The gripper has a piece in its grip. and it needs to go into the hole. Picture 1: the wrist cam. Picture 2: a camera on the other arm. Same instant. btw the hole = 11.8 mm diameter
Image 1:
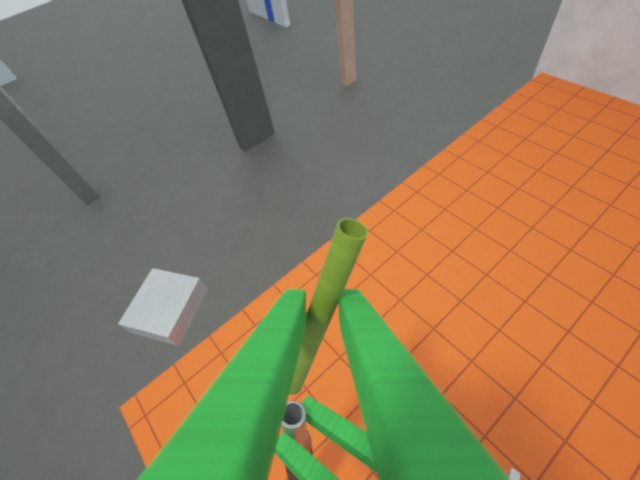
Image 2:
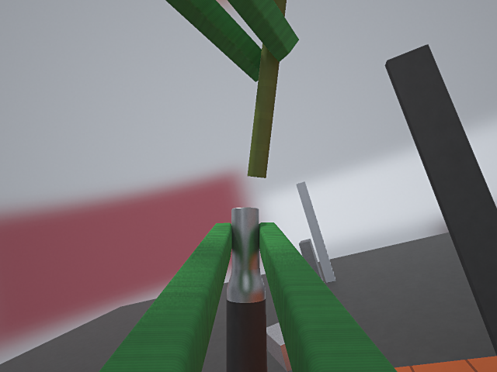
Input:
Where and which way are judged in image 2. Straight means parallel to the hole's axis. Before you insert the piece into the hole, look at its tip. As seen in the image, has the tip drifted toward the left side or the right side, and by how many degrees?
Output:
The left side, 7 degrees

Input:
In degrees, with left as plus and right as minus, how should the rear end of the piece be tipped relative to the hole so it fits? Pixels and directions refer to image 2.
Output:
+7°

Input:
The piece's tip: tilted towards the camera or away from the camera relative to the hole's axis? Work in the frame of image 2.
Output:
away

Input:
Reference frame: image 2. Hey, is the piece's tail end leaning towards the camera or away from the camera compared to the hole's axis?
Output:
towards

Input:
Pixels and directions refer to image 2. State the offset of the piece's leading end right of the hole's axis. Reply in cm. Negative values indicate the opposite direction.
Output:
+0.66

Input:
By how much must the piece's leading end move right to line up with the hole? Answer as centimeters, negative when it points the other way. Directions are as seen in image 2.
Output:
-0.66

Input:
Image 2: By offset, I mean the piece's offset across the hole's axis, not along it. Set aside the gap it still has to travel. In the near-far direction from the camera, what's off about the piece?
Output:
It's too far from the camera.
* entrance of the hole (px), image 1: (292, 413)
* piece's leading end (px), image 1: (292, 385)
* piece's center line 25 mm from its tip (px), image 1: (301, 361)
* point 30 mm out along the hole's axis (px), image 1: (288, 388)
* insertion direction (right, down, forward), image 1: [0.01, 0.75, 0.66]
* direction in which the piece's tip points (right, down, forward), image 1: [-0.23, 0.73, 0.64]
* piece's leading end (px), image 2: (256, 177)
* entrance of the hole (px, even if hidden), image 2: (245, 208)
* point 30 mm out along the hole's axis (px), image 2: (244, 155)
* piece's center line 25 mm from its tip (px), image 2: (261, 133)
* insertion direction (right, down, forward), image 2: [0.01, 0.98, -0.18]
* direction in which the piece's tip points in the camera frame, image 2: [-0.11, 0.99, 0.03]
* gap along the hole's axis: 1.81 cm
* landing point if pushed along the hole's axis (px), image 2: (257, 209)
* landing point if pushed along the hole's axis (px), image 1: (294, 400)

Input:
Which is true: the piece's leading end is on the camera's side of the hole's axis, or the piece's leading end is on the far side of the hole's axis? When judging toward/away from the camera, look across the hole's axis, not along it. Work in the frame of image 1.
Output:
far side

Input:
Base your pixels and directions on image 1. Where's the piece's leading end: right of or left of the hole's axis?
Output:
right
